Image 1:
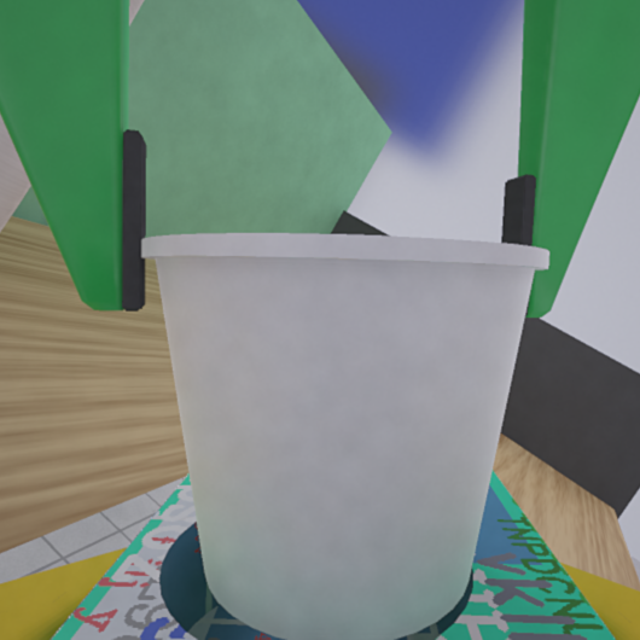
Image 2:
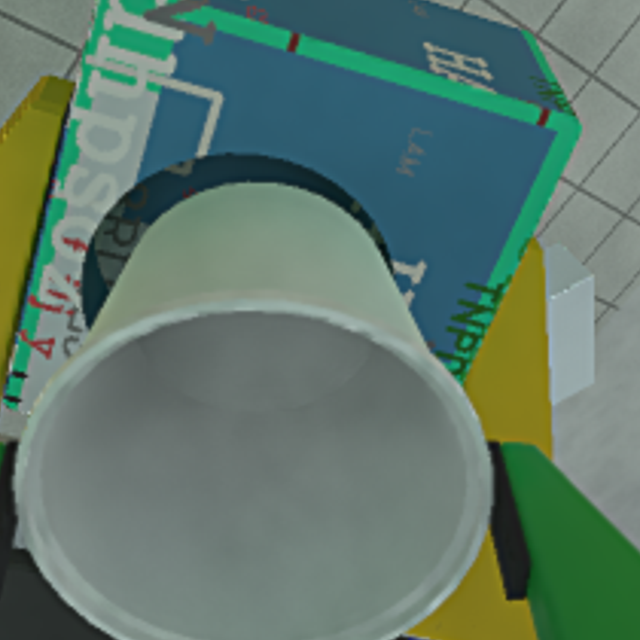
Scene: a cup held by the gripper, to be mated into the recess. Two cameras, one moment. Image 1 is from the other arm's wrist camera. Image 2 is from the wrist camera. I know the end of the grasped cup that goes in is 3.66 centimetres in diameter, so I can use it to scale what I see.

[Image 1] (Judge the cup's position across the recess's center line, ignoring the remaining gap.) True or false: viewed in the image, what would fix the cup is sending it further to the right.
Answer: False
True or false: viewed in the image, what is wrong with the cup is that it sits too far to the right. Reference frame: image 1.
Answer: True
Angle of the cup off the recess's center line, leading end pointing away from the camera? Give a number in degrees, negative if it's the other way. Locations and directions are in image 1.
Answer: 0
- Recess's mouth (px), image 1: (319, 552)
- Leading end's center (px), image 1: (338, 551)
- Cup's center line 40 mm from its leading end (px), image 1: (345, 270)
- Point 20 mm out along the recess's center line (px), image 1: (323, 415)
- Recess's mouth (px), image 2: (238, 299)
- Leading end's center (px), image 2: (256, 305)
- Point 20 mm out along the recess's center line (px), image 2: (235, 381)
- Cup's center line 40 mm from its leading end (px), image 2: (253, 489)
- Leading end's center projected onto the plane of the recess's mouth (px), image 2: (256, 304)
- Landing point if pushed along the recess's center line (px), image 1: (338, 552)
